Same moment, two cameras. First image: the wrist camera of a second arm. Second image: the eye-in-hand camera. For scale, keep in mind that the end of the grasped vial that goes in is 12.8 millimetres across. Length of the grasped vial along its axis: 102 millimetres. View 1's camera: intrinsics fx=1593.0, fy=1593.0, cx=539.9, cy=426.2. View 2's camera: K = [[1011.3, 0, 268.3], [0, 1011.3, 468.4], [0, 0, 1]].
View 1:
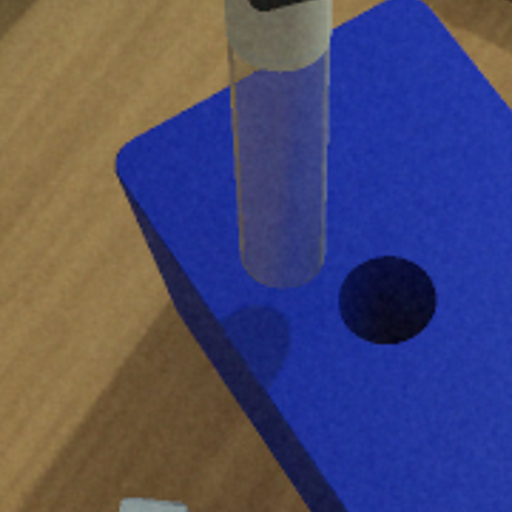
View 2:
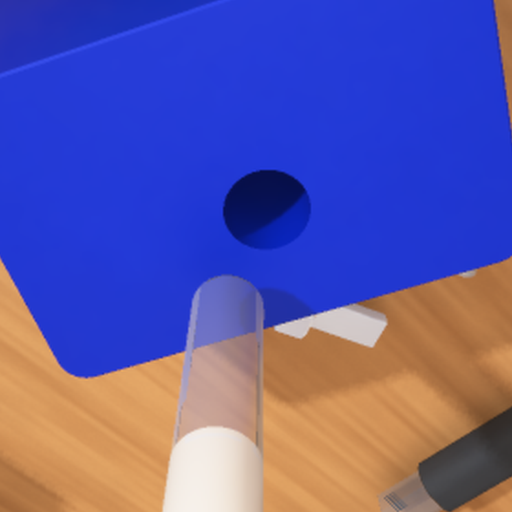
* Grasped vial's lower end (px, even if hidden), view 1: [282, 256]
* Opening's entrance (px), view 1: [387, 300]
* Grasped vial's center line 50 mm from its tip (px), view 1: [278, 34]
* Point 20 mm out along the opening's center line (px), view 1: [377, 238]
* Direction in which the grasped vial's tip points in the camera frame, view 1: [-0.13, 0.46, 0.88]
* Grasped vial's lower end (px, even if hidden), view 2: [228, 306]
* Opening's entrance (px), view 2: [267, 210]
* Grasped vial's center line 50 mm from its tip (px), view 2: [216, 463]
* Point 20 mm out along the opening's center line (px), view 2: [274, 271]
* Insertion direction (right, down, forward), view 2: [-0.06, -0.67, 0.74]
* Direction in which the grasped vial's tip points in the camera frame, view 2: [0.00, -0.57, 0.82]
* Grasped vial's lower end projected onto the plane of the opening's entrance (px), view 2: [226, 279]
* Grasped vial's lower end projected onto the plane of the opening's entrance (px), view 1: [290, 282]
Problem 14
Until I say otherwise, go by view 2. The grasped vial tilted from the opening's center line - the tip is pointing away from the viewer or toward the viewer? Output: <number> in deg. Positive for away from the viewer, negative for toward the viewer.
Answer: 8.2
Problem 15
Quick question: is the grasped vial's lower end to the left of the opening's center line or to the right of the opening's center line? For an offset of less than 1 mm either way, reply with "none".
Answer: Left
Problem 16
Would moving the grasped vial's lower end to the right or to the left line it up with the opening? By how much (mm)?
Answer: Right, 8.4 mm
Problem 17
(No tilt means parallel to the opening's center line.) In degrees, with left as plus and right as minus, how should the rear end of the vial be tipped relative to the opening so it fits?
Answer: -2.9°
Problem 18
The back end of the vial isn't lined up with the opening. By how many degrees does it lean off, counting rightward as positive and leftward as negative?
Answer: -2.9°
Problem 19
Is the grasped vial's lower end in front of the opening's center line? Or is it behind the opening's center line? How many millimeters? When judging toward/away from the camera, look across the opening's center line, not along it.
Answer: Behind, 13.2 mm
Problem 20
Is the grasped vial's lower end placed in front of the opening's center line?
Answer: No
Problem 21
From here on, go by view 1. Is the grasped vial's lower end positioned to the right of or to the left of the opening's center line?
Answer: Left
